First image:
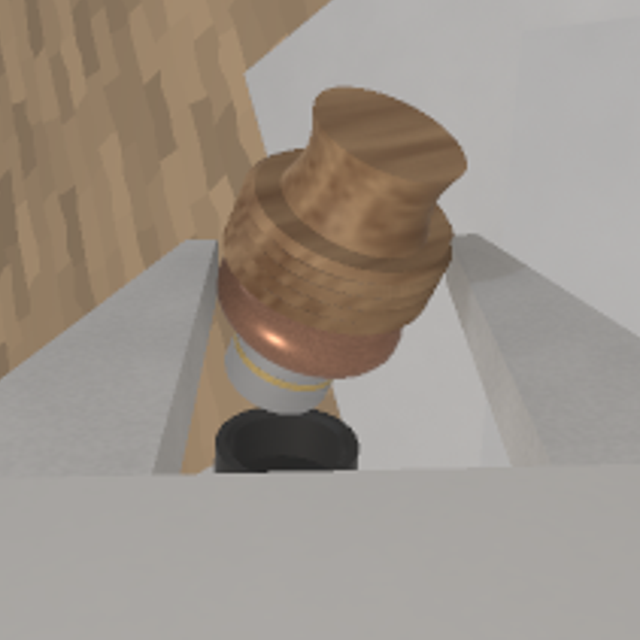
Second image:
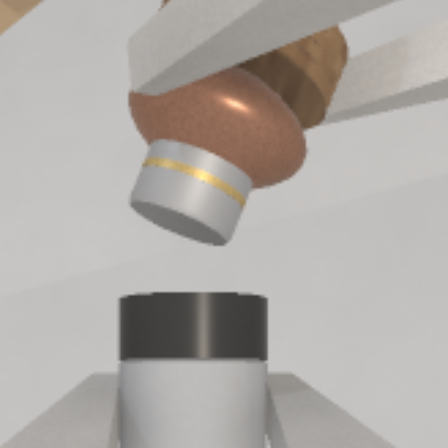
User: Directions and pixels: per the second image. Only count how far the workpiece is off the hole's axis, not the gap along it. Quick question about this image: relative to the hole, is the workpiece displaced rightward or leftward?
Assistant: It's displaced leftward.

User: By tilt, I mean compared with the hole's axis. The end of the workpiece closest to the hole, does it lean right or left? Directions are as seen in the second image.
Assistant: It leans left.

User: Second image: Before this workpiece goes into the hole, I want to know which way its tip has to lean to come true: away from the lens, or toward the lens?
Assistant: Away from the lens

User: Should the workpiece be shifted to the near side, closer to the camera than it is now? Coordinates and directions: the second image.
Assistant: No

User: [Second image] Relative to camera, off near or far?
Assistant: Near
